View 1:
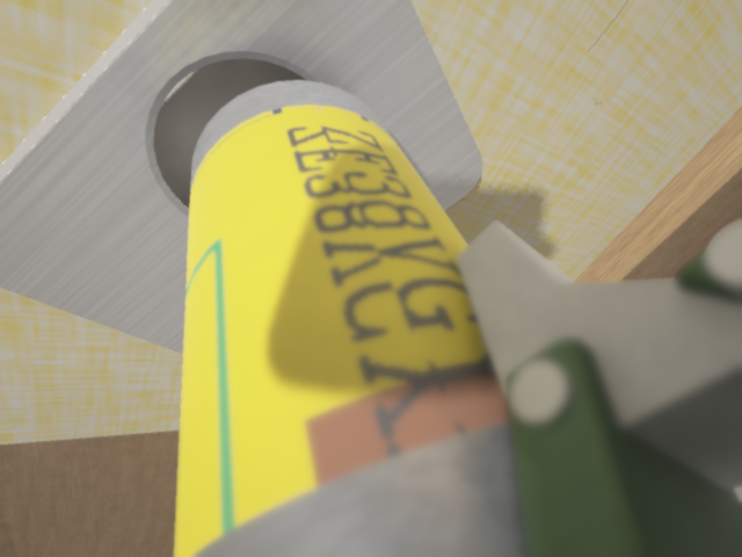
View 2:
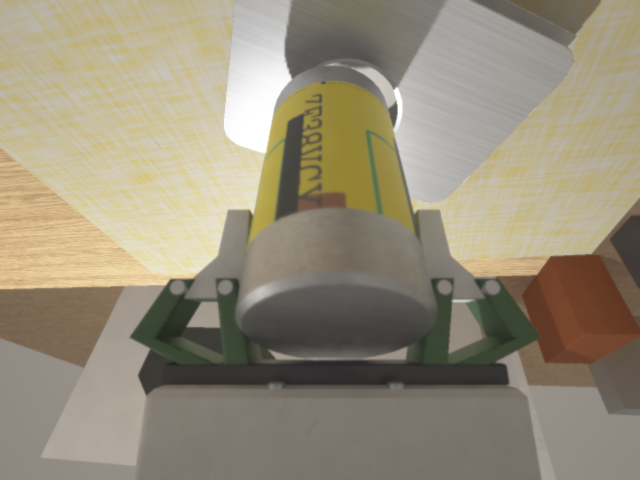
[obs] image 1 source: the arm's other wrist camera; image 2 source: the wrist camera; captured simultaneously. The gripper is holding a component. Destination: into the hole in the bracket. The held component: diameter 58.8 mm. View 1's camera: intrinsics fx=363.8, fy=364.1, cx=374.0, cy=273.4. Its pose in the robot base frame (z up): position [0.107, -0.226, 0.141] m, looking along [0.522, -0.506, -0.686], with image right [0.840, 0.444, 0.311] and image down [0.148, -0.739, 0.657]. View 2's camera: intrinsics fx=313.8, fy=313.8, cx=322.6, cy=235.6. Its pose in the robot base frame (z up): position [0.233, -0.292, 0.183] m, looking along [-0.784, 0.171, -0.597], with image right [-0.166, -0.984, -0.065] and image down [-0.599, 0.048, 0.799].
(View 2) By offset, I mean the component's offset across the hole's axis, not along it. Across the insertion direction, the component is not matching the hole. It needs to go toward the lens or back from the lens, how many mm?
Back from the lens, 8.0 mm.
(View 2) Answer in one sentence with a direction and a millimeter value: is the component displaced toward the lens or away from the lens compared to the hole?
It is displaced 8.0 mm toward the lens.
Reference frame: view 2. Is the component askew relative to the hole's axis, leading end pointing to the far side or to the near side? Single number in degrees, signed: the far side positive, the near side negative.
2
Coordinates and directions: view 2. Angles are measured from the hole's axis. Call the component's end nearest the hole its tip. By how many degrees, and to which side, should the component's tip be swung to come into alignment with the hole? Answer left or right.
4 degrees, right
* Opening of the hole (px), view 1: x=258, y=161
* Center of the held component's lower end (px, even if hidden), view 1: x=300, y=182
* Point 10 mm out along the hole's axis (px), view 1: x=261, y=175
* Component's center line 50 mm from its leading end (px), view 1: x=340, y=311
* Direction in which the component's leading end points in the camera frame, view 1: [-0.30, -0.71, 0.64]
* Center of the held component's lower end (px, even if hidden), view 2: x=330, y=123
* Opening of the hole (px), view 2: x=344, y=117
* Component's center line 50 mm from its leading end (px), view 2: x=332, y=191
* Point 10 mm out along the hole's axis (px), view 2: x=344, y=127
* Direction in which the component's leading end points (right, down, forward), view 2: [0.00, -0.78, 0.62]
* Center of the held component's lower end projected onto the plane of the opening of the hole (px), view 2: x=332, y=103
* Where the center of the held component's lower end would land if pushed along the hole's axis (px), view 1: x=290, y=154
